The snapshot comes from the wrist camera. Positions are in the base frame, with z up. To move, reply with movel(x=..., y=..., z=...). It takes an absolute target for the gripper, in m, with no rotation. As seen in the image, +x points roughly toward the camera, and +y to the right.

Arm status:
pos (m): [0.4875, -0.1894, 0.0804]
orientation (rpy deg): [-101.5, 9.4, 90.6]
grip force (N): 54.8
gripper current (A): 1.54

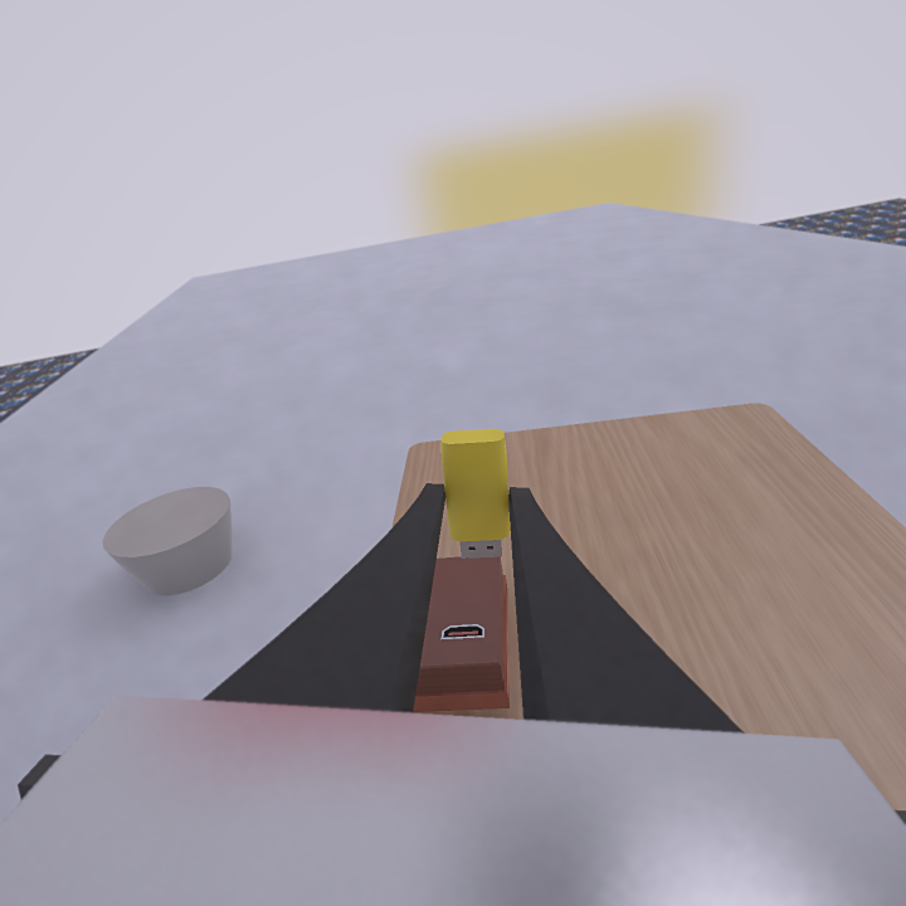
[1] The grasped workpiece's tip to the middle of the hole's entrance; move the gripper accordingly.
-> movel(x=0.4879, y=-0.2009, z=0.0452)
